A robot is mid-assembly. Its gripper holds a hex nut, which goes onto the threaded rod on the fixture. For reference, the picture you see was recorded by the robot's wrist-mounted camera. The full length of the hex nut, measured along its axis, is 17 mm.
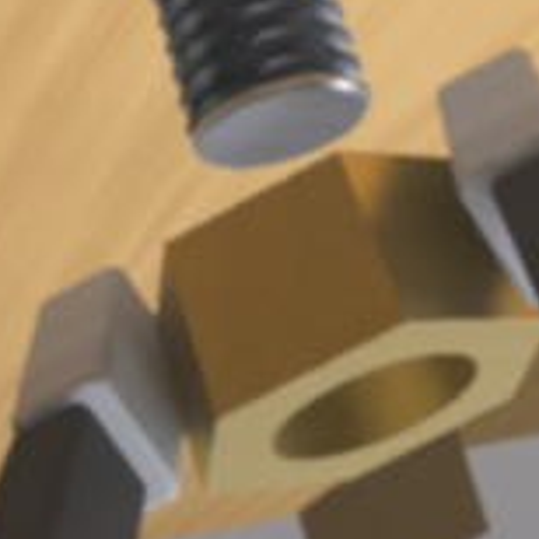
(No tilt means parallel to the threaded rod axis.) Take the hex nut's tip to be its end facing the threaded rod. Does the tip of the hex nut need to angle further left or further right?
Further right
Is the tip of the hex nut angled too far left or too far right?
Too far left
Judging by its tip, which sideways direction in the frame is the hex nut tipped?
Left
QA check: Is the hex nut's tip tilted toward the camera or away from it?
The tip is tilted 5° away from the camera.
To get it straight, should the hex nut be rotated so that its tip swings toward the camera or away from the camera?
Toward the camera
